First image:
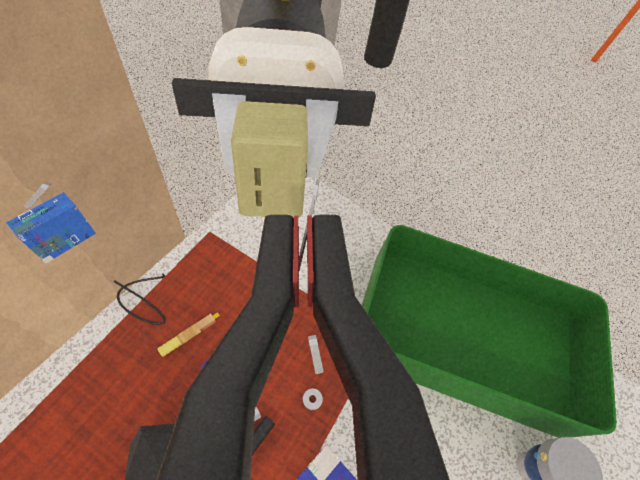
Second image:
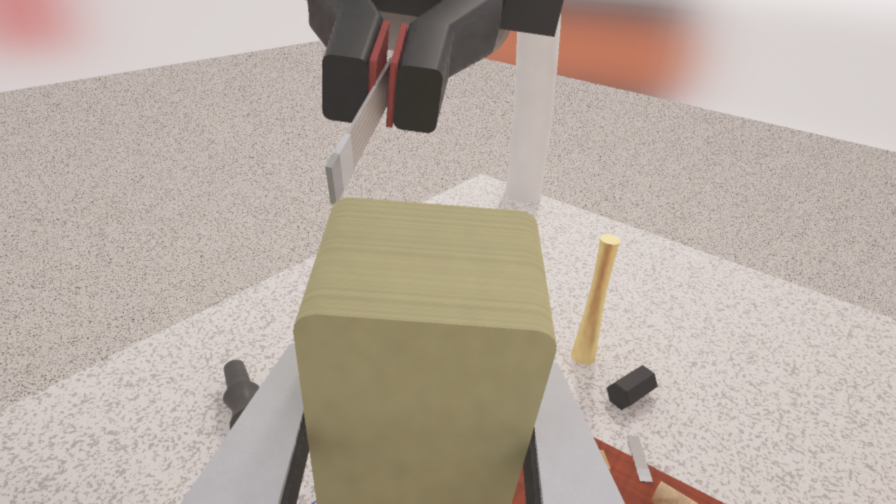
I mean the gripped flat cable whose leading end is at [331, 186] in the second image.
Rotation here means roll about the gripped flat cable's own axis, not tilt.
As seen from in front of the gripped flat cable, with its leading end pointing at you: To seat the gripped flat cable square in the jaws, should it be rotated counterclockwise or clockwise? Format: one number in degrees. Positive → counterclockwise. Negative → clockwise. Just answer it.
-5

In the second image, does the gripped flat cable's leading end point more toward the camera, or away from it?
toward
